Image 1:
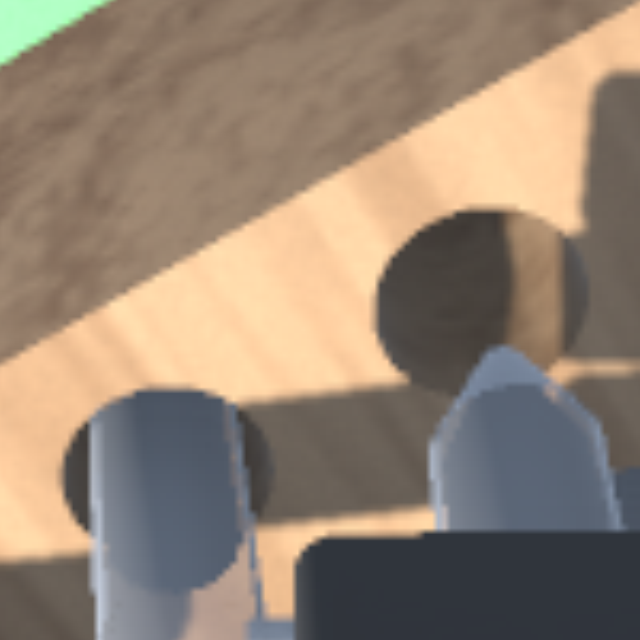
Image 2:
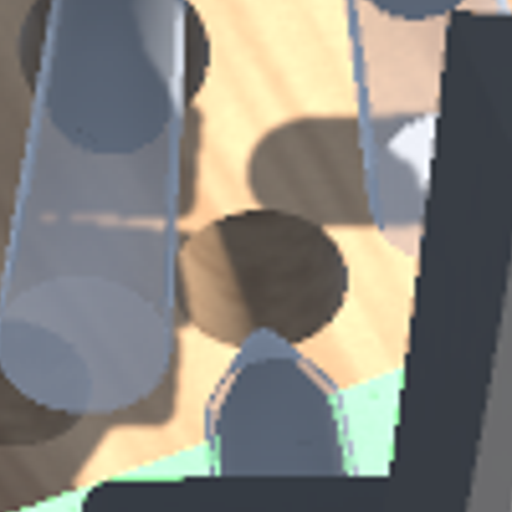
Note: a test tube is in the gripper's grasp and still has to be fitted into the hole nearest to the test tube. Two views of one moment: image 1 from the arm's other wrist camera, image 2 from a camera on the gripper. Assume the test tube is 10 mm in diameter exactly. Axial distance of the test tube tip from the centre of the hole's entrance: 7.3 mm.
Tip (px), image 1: [502, 364]
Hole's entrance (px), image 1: [482, 304]
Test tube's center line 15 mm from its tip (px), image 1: [527, 524]
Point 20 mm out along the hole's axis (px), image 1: [544, 485]
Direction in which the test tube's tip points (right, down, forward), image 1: [0.00, -0.54, 0.84]
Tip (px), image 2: [262, 342]
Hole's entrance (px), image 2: [260, 282]
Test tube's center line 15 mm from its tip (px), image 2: [283, 470]
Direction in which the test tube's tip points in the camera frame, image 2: [0.00, -0.54, 0.84]
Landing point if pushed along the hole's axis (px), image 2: [261, 283]
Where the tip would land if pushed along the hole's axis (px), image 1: [481, 303]
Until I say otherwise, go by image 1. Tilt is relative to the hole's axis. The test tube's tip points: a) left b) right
b
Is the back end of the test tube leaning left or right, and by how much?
Left, 6°
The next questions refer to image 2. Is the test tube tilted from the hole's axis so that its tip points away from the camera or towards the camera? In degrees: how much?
Away, 3°
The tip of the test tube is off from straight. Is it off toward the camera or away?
away
